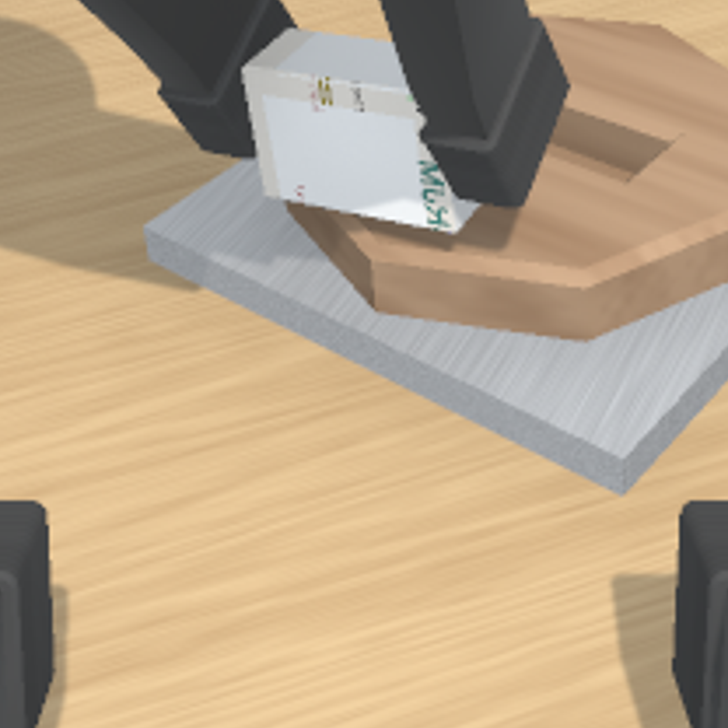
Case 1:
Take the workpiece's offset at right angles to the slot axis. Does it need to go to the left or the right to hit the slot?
right
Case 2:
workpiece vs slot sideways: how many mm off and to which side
26 mm, left
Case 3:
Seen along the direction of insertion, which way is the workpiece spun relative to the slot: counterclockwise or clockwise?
It's spun counterclockwise.
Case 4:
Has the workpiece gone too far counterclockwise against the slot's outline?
Yes
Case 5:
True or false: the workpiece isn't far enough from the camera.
True
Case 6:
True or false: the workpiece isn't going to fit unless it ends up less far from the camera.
False
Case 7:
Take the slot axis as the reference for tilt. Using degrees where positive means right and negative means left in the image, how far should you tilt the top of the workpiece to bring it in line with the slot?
3°
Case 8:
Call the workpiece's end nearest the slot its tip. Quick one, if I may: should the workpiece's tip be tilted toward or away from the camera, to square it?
Away
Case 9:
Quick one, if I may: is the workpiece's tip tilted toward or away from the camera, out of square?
Toward
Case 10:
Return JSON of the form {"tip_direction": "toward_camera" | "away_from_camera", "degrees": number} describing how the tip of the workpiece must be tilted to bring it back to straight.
{"tip_direction": "away_from_camera", "degrees": 3}
